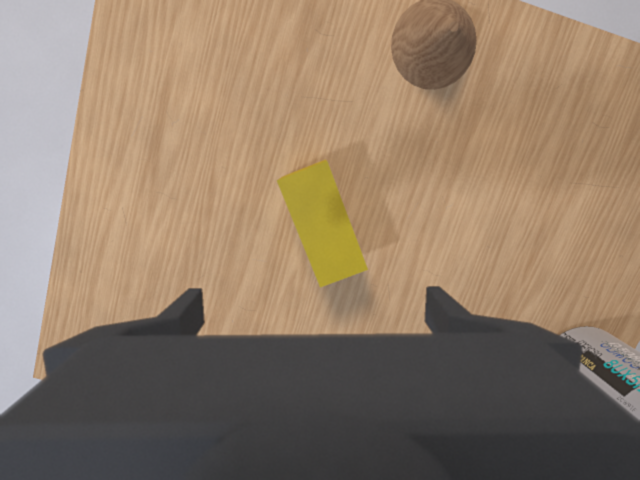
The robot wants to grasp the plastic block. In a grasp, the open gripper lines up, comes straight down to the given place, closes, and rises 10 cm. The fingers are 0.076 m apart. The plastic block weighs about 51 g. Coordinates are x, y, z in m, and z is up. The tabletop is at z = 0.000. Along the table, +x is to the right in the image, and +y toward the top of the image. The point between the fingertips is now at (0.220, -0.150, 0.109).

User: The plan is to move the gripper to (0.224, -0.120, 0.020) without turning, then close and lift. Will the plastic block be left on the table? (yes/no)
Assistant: no
